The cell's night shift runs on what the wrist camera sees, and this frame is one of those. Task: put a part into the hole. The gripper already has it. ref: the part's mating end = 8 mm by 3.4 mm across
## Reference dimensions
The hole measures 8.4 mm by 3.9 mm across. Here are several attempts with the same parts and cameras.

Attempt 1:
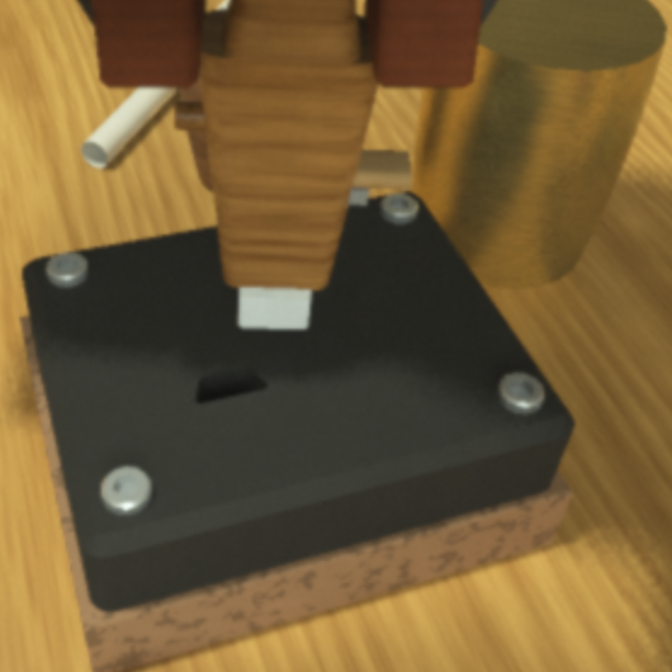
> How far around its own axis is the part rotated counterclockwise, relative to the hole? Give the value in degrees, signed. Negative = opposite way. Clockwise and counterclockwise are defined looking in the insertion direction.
-19
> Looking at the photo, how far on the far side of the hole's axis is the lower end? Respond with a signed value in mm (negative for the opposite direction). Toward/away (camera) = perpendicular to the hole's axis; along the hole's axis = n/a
+7
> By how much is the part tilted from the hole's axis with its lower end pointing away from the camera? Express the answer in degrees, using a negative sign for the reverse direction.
0

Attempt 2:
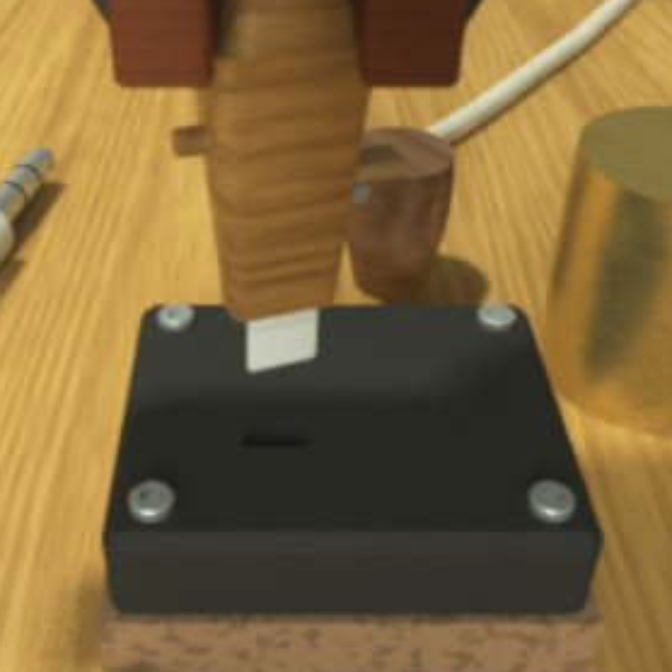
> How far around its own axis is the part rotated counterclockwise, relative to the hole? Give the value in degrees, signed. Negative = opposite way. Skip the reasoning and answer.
+21
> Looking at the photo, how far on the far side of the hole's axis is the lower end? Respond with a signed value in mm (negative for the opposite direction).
-3
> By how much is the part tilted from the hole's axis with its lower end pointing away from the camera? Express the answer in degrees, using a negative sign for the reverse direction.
-2

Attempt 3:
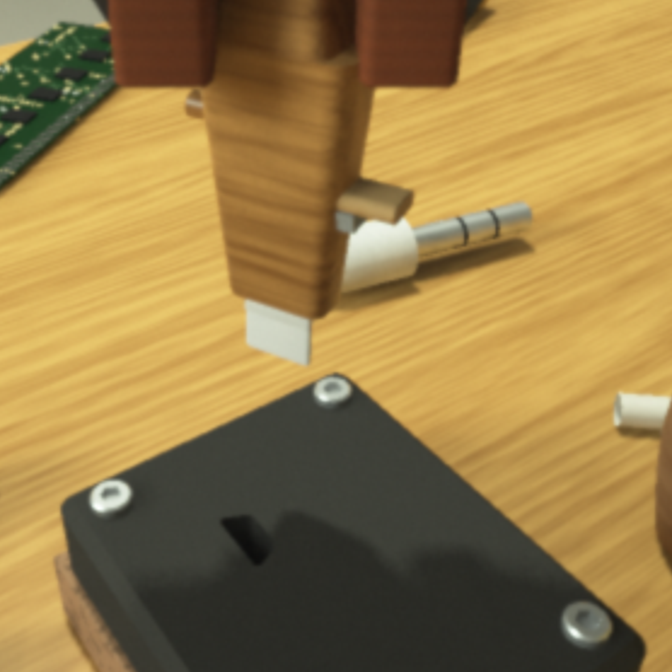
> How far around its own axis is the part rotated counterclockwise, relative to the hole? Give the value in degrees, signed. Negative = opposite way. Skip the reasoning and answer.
+26
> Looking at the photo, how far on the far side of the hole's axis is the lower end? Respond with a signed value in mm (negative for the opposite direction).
+8
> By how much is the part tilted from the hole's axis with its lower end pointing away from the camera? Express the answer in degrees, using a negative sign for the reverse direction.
0

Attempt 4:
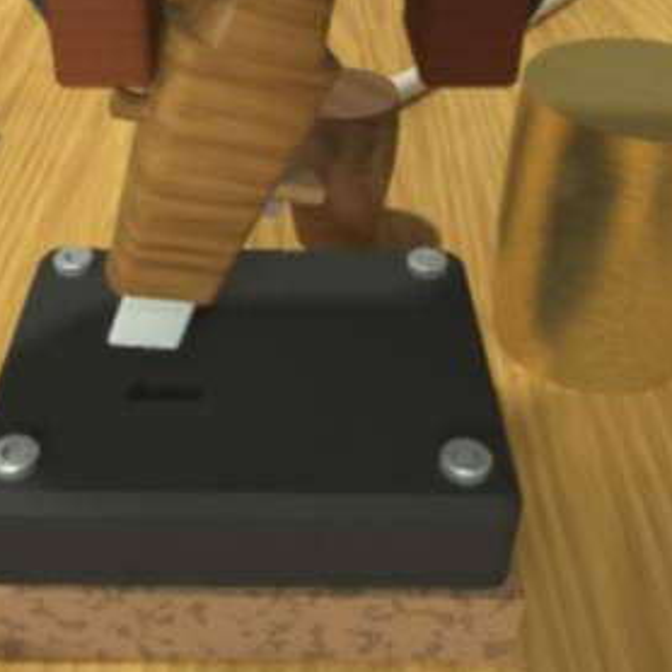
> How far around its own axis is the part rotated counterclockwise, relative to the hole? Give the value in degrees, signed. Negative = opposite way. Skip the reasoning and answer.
+19
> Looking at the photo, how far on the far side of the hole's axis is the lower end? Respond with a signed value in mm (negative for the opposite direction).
+4

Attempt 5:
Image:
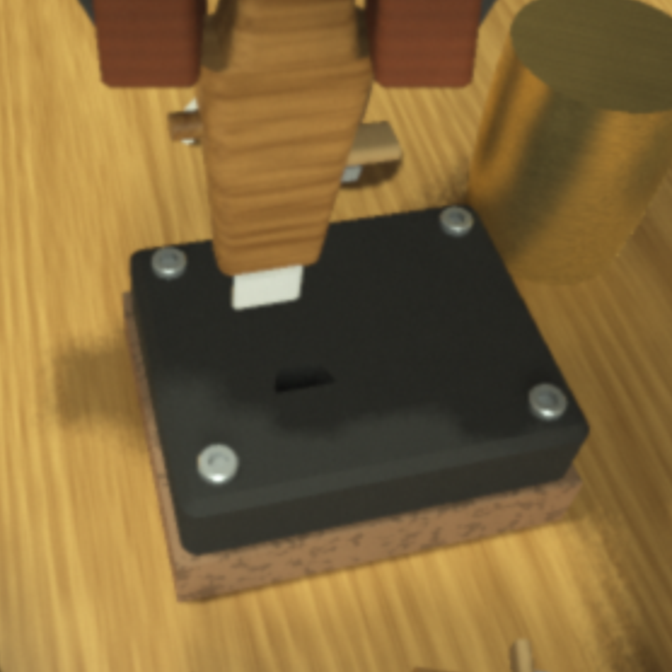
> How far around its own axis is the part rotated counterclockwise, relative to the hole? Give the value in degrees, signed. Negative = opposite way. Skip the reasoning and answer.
+1
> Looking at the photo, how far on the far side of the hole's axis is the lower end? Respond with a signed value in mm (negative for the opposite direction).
-3
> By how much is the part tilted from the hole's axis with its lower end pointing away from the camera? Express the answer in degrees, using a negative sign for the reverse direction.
0

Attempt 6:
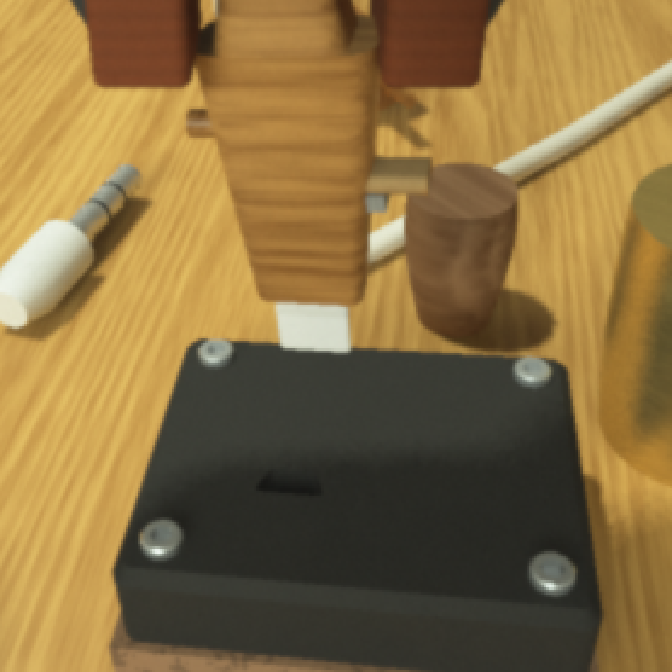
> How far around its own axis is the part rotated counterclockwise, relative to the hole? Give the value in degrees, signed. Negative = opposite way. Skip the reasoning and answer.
-4
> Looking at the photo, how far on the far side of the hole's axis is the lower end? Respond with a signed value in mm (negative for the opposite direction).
0
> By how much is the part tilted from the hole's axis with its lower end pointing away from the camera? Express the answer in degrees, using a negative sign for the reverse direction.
+1

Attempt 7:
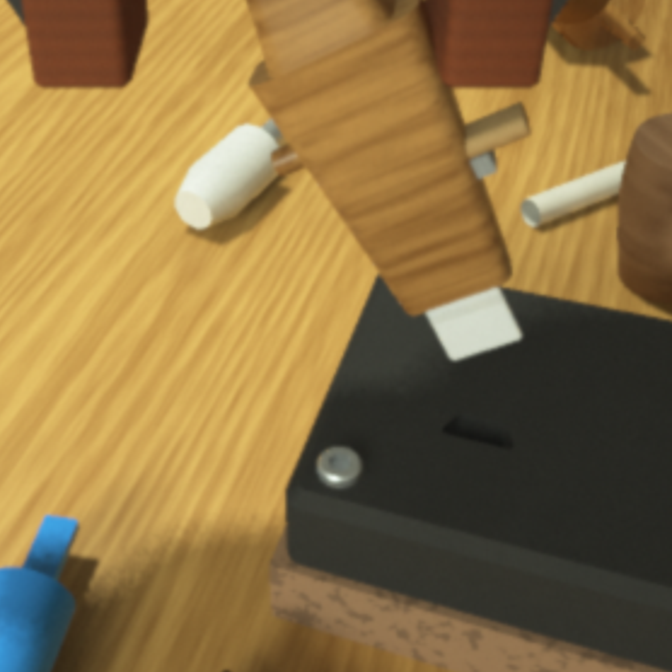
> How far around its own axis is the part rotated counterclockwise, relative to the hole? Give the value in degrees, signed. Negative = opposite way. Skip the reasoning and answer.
+13
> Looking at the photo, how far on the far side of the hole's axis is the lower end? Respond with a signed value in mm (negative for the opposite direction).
-3
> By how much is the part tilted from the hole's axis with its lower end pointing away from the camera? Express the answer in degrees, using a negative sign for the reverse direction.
-4

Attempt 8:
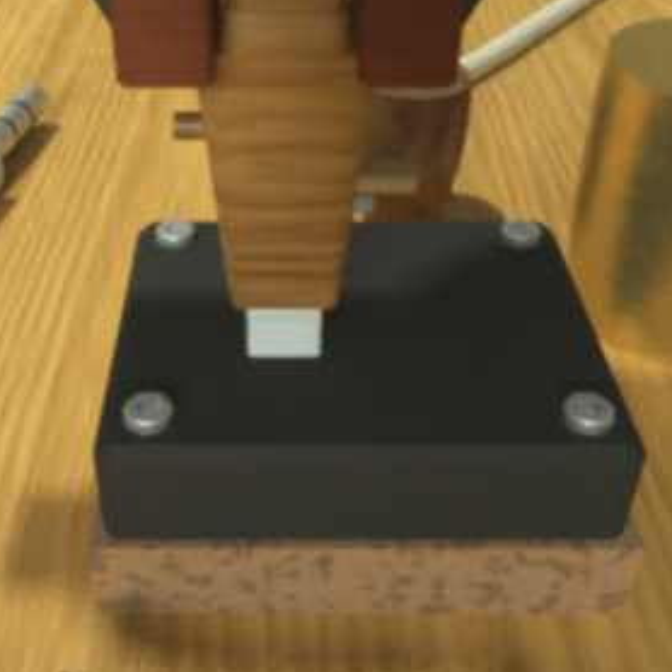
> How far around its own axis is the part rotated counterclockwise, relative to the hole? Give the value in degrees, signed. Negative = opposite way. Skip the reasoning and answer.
0
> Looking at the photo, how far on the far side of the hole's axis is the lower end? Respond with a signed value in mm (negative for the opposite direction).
0
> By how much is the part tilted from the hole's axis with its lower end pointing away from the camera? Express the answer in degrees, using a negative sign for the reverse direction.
0
